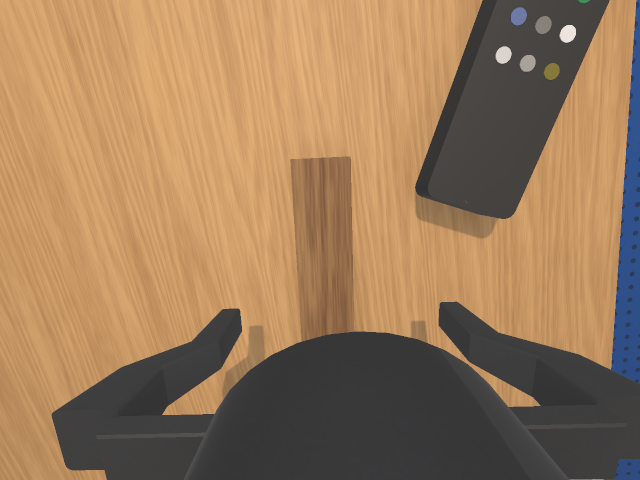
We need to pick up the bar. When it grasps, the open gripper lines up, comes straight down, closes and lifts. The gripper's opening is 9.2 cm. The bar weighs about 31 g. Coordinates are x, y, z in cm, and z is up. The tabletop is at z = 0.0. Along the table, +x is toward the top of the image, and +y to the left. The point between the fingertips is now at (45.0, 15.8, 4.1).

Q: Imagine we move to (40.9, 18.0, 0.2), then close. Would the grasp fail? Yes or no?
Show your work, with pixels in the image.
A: Open fingertips: (229, 348) and (373, 343)
Their height above the table: 0.2 cm
Way in: clear.
The fingers overlap it by 1.1 cm from their tips.
Width at the pads: 3.2 cm
Once gripped, the pads press on it about 10° from head-on.
Weight: about 31 g
Center of mass: (325, 269), 5.2 cm horizontally from the middle of where it's gripped
The pads can hold that.
Answer: No

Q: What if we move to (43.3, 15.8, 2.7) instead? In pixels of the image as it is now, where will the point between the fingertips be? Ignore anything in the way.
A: (337, 334)

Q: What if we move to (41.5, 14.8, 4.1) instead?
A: (359, 382)
